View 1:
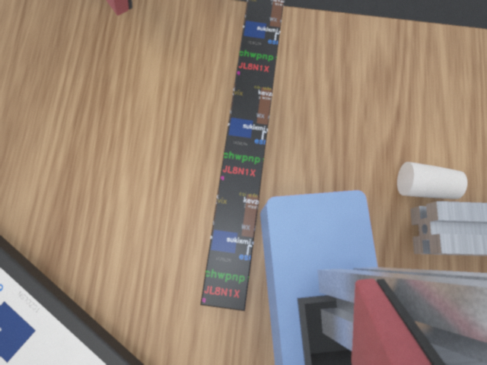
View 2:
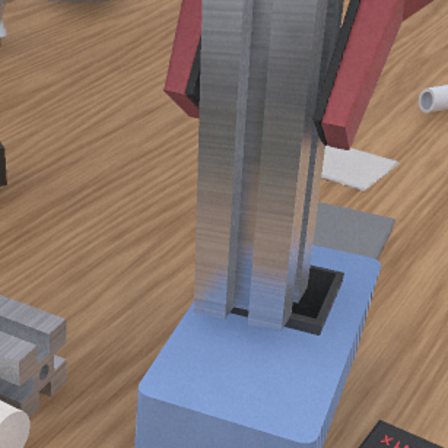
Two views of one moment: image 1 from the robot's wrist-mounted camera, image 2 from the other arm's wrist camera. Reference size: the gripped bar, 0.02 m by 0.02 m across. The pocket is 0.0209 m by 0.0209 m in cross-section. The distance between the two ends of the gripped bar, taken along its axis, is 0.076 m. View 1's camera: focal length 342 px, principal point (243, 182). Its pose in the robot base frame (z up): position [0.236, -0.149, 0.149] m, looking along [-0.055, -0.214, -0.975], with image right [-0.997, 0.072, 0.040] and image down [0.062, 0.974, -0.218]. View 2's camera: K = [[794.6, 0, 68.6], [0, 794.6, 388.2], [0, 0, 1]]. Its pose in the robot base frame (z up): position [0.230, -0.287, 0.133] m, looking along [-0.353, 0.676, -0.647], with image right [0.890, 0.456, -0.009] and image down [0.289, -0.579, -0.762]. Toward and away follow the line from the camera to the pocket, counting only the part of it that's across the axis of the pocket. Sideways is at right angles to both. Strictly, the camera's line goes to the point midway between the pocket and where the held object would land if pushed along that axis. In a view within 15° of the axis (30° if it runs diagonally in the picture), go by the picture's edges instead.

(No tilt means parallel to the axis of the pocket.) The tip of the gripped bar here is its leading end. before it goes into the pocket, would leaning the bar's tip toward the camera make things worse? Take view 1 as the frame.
yes
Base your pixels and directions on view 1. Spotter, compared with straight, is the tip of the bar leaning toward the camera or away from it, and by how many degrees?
Toward the camera, 4°
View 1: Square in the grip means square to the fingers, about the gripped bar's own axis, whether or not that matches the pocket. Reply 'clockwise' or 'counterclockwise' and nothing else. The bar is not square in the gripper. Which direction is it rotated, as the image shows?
clockwise
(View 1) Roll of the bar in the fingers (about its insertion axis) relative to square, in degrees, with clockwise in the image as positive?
3°
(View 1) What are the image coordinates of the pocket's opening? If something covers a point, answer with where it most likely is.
(339, 333)
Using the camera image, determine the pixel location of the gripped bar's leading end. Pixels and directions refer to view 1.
(348, 299)
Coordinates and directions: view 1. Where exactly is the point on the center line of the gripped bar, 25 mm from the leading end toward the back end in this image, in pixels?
(388, 310)
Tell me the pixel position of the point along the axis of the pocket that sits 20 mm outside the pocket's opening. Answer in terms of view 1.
(362, 349)
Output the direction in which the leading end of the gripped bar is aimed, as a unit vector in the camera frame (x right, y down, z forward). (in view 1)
[-0.12, 0.21, 0.97]
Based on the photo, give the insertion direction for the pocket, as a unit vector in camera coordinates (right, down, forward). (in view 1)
[-0.04, 0.22, 0.98]
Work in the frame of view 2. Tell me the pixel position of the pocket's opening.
(282, 284)
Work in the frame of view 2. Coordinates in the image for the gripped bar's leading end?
(251, 299)
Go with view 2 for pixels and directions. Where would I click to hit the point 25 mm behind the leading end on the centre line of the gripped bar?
(259, 197)
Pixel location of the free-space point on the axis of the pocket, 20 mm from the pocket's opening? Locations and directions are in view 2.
(297, 207)
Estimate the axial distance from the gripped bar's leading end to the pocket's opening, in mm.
1 mm
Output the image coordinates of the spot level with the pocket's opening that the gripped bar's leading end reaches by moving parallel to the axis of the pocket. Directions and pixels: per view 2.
(250, 303)
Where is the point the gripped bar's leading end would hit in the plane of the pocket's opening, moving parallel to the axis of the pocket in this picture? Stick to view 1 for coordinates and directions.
(347, 298)
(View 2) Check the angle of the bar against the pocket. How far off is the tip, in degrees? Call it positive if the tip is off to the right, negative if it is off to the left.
+4°
